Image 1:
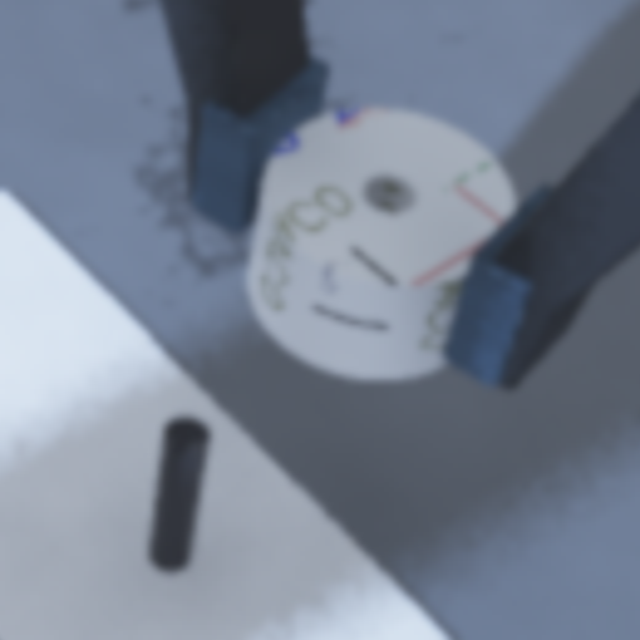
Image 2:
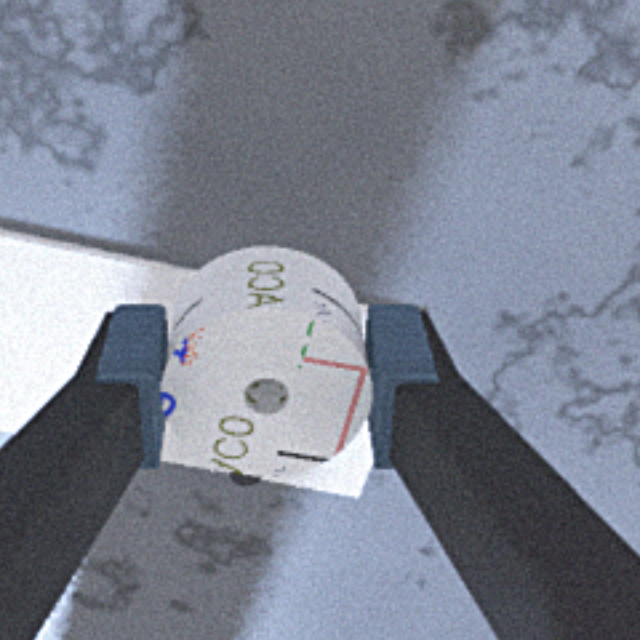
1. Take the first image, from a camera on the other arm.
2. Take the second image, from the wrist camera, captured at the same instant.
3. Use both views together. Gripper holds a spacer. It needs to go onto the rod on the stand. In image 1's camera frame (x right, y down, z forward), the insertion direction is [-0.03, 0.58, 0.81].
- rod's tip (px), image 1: (187, 430)
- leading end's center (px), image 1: (366, 290)
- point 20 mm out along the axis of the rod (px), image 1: (201, 329)
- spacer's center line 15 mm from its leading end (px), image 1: (384, 213)
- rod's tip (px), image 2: (245, 477)
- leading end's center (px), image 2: (266, 327)
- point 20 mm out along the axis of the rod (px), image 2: (243, 561)
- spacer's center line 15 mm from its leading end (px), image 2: (266, 382)
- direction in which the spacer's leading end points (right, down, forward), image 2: [0.00, -0.44, 0.90]
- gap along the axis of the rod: 1.1 mm
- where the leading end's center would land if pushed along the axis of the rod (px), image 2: (266, 324)
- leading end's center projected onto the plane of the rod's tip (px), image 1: (365, 296)

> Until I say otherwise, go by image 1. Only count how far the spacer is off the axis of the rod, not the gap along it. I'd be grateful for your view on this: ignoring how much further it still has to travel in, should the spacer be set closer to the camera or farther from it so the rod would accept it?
closer

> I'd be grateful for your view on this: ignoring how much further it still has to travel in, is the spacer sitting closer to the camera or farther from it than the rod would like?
farther
